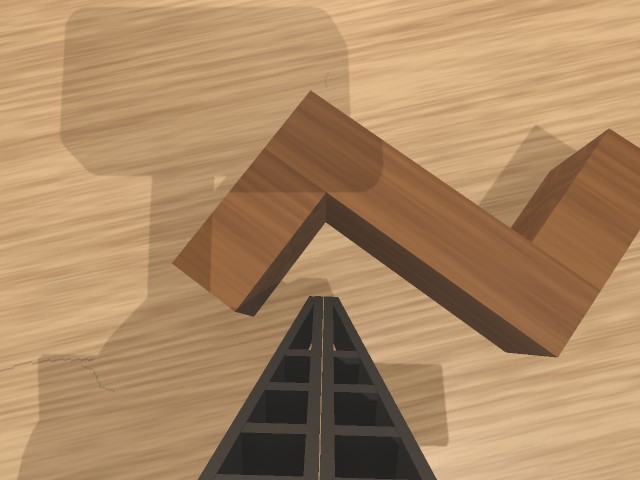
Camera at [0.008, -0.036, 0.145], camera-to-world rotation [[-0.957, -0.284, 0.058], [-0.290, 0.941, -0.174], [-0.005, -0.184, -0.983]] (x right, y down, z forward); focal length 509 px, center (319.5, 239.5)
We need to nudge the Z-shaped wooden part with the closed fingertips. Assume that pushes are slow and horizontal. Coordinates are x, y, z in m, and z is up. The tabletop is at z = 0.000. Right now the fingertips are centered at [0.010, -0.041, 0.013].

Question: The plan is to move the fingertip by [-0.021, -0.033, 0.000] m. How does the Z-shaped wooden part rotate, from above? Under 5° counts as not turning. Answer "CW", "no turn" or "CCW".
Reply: no turn

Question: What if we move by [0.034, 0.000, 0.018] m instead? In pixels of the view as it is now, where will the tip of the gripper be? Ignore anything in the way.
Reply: [179, 266]
